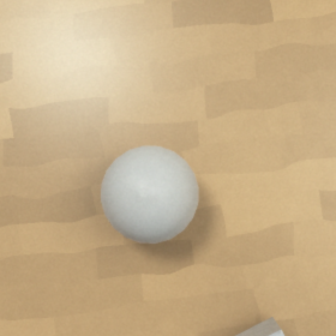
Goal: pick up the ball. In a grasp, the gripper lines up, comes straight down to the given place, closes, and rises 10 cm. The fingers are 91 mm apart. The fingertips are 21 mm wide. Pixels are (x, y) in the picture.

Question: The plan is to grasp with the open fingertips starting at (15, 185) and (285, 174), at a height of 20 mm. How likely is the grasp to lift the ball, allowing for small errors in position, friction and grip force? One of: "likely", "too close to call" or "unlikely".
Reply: likely
